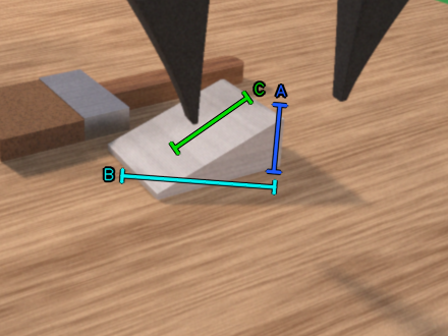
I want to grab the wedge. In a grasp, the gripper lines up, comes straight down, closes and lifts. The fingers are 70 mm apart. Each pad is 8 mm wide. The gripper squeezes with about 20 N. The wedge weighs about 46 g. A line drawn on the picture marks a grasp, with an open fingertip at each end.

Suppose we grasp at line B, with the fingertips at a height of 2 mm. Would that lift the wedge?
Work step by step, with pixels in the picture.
Open fingertips: (122, 175) and (274, 187)
Way in: clear.
The fingers overlap it by 12 mm from their tips.
They meet a corner or a slope.
That's too steep for friction to hold.
Answer: No
